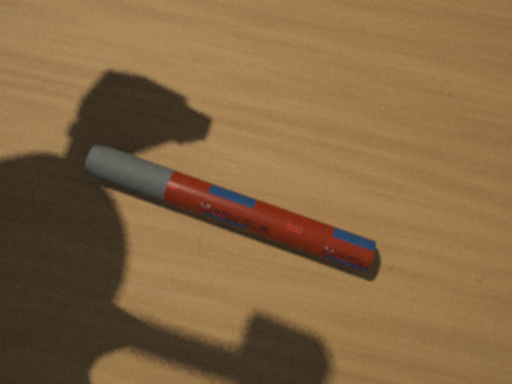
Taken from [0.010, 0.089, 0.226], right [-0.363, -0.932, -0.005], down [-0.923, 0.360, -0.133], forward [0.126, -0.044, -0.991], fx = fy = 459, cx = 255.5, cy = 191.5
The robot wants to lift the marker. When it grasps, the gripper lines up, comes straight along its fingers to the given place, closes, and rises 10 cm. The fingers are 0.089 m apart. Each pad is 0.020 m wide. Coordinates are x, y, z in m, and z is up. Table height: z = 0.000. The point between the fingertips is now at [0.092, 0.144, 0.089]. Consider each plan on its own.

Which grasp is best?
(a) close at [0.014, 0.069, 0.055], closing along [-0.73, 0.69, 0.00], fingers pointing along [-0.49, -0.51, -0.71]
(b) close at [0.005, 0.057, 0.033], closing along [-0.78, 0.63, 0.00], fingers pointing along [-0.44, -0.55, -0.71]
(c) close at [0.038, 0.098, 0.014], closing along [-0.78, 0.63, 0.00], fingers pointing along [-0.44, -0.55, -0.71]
(c)
